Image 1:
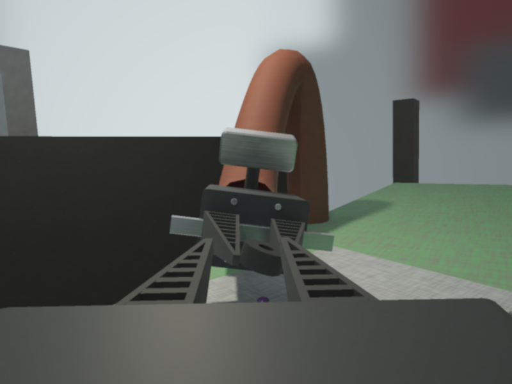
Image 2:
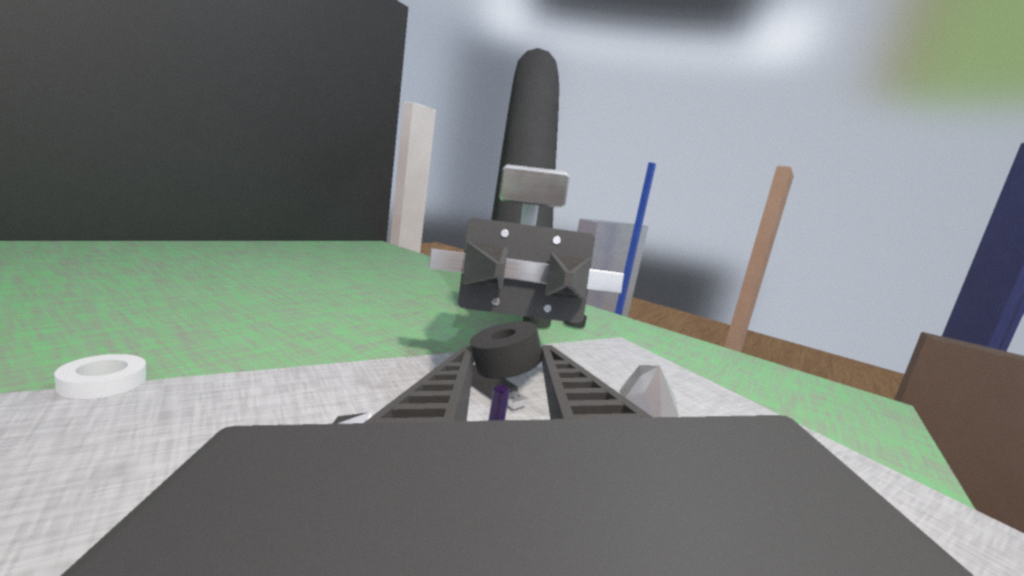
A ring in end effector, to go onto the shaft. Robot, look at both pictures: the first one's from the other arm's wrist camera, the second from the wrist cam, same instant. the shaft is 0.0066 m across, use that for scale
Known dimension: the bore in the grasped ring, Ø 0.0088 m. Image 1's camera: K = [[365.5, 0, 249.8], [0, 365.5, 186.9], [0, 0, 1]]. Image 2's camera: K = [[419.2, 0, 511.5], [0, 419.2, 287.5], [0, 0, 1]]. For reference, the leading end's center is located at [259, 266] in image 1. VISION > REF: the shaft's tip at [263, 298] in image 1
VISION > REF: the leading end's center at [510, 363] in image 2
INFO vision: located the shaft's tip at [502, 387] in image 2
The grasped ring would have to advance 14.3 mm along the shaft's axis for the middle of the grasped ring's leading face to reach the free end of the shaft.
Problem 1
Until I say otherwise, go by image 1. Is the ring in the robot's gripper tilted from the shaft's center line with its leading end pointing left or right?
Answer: left
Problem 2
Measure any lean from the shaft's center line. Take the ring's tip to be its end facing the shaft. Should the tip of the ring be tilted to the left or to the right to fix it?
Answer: The tip should be tilted to the right.
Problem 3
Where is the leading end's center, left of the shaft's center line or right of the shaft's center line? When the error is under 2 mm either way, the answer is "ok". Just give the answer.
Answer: ok
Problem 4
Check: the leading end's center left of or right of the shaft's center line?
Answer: left
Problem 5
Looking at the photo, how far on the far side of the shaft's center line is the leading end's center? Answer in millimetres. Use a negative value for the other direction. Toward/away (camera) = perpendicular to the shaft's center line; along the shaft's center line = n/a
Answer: +9
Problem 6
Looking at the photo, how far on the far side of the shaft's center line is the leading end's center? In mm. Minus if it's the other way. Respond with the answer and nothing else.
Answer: +9
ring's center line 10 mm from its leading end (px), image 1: [265, 249]
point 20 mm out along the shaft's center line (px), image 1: [261, 261]
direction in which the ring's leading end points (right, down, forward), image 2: [0.21, 0.95, 0.23]
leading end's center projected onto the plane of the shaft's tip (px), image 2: [503, 399]
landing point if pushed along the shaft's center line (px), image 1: [260, 292]
